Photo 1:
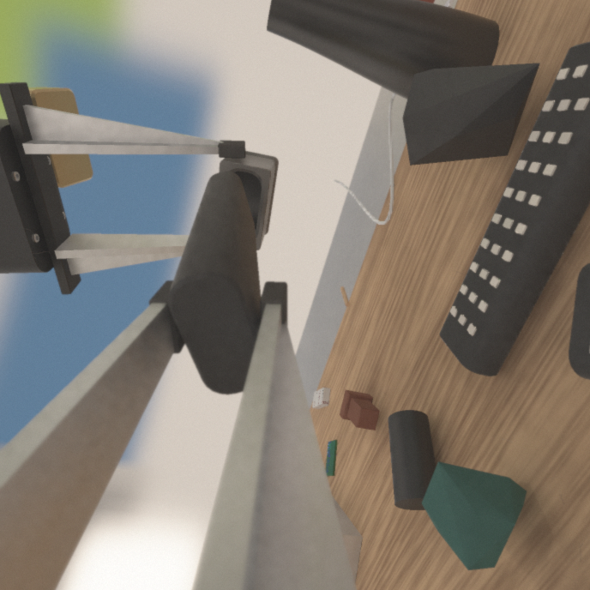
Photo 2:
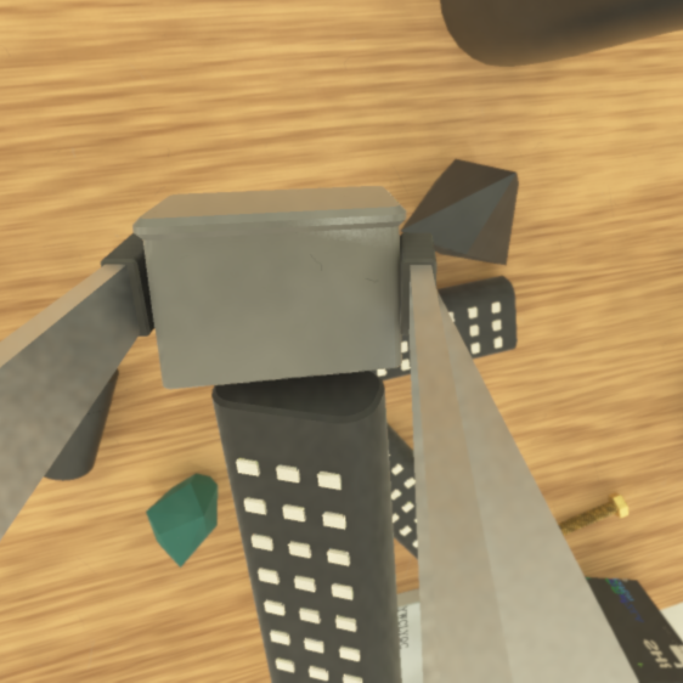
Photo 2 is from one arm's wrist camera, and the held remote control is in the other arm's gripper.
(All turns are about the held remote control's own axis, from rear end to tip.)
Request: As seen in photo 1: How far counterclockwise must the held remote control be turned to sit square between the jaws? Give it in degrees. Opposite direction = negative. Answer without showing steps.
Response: -13

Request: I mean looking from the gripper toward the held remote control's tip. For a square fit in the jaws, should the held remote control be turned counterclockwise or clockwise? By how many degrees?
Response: 13° clockwise
